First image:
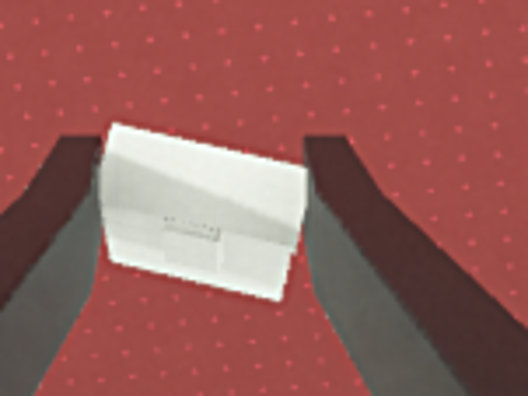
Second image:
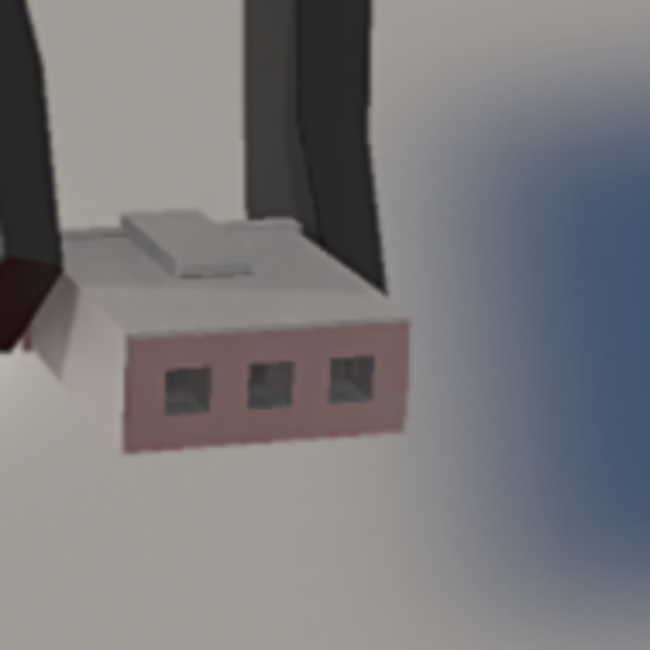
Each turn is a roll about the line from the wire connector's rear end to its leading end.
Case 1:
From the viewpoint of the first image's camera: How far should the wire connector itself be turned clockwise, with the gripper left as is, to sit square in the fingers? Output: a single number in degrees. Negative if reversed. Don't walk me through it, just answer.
-14
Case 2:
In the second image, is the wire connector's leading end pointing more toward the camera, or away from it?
Toward
